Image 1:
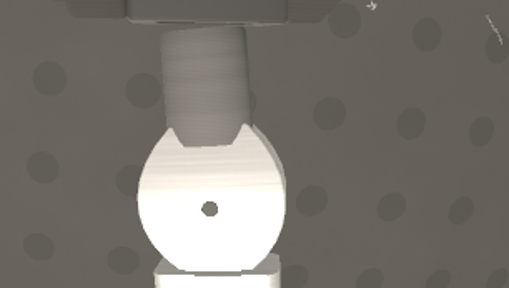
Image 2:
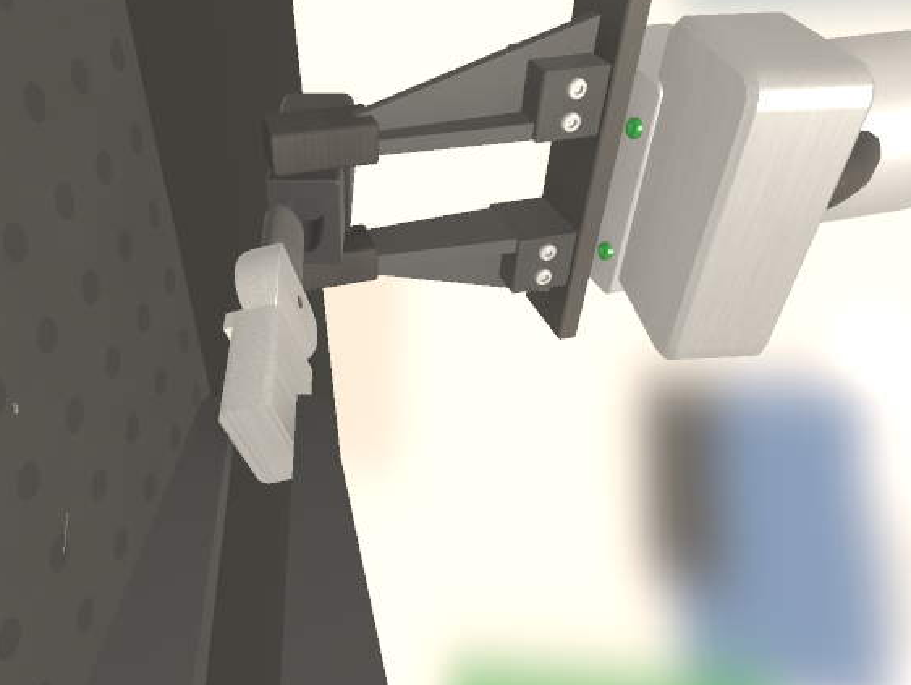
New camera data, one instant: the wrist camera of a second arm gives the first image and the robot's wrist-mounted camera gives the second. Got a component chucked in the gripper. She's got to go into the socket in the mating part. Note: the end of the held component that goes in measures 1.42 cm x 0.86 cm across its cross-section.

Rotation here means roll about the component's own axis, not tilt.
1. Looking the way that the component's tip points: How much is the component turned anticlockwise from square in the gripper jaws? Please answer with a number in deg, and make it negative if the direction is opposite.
+16
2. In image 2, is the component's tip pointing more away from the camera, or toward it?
away
